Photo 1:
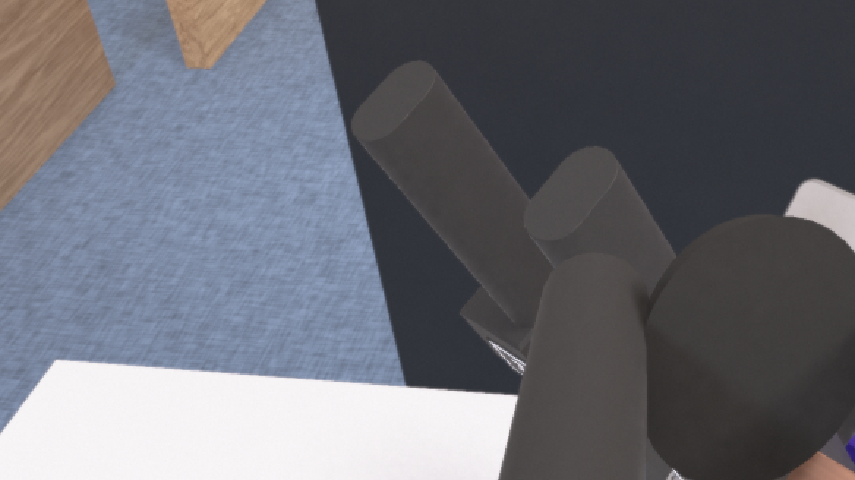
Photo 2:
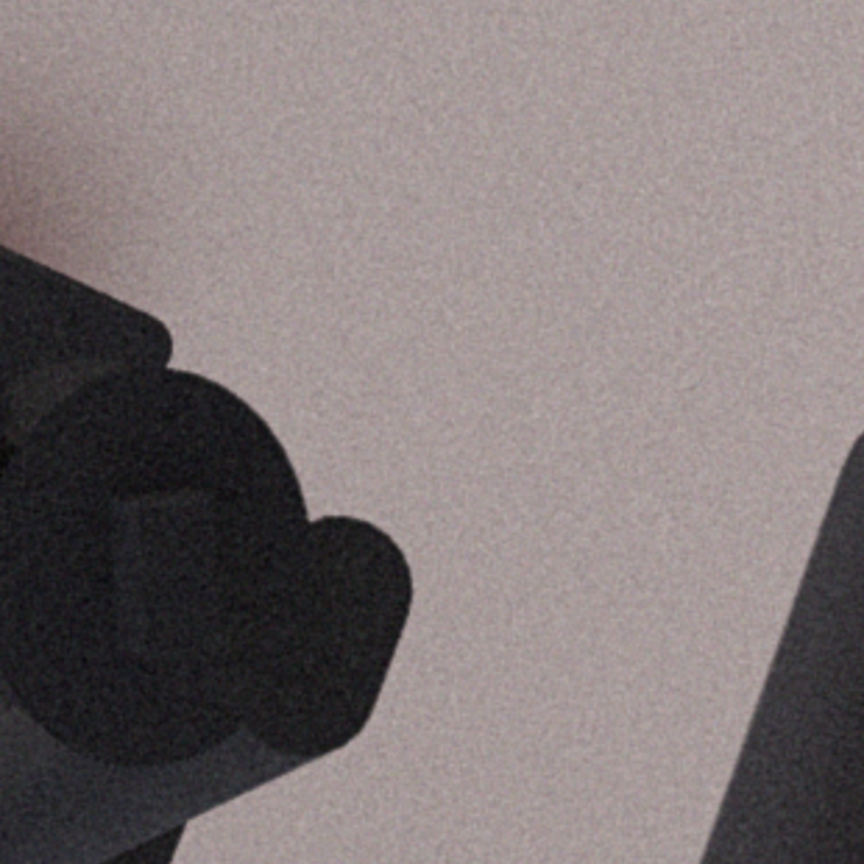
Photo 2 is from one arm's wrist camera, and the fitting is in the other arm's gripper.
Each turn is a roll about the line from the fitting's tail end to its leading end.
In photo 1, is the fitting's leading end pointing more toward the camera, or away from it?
away
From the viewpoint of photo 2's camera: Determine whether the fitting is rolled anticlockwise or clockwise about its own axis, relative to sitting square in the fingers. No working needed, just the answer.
anticlockwise
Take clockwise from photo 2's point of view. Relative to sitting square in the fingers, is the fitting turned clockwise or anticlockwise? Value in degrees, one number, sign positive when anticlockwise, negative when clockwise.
32
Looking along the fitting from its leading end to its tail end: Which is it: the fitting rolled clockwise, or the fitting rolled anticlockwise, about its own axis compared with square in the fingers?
anticlockwise
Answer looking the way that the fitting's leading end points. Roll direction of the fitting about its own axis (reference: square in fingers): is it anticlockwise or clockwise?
clockwise
